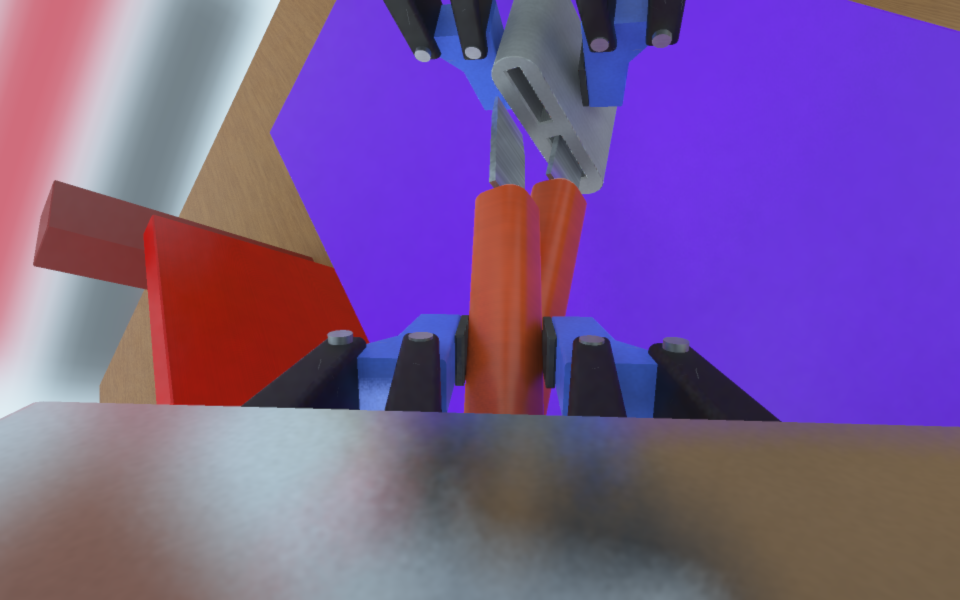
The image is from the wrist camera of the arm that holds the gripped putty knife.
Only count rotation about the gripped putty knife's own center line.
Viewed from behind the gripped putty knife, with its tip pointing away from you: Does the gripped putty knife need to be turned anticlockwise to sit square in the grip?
no
